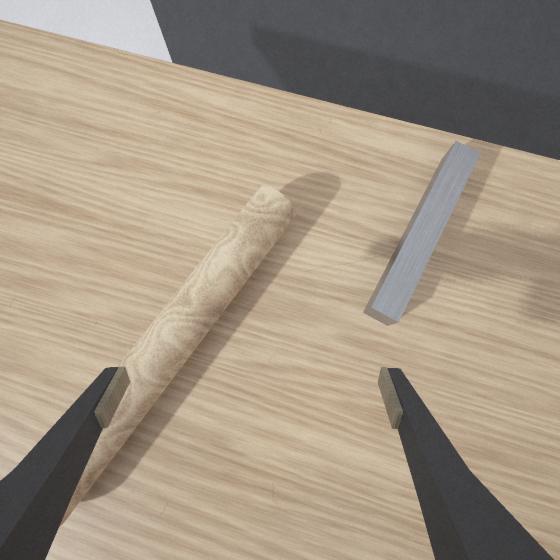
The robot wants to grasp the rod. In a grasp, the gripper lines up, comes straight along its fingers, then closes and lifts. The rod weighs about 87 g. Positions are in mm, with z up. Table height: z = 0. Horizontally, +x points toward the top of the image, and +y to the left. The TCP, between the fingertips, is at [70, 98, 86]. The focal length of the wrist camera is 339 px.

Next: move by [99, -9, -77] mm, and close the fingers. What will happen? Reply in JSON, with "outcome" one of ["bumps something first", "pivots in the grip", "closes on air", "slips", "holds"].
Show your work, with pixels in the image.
Open fingertips: [208, 215] and [348, 215]
Their height above the table: 9 mm
Way in: clear.
The fingers overlap it by 33 mm from their tips.
Width at the pads: 43 mm
Once gripped, the pads press on it about 20° from head-on.
Weight: about 87 g
Center of mass: [171, 338]
That's more twist than the pads can resist.
Answer: {"outcome": "pivots in the grip"}

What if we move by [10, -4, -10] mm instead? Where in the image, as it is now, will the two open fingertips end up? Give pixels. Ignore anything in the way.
[150, 348] and [379, 349]

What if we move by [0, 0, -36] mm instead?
[161, 371] and [357, 371]

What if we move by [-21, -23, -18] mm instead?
[197, 425] and [425, 426]

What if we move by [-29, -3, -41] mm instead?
[165, 435] and [364, 436]

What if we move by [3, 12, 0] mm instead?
[96, 364] and [345, 364]

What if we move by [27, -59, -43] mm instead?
[285, 316] and [466, 317]

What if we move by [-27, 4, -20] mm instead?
[132, 439] and [358, 439]

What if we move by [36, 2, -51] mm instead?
[172, 302] and [344, 303]
